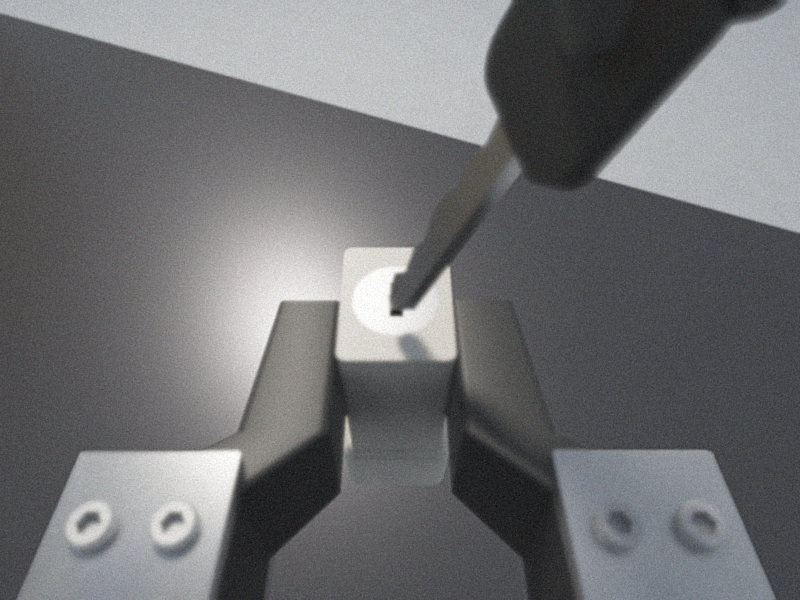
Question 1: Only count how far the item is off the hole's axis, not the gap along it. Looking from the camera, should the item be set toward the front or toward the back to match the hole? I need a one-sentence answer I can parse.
It should be set toward the back.
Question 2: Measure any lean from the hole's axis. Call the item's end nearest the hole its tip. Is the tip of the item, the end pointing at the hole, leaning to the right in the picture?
No
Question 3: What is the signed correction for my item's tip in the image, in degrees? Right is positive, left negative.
23°
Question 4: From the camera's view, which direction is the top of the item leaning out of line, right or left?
Right
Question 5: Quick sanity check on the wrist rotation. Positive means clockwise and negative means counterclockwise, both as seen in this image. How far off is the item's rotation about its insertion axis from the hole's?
-11°
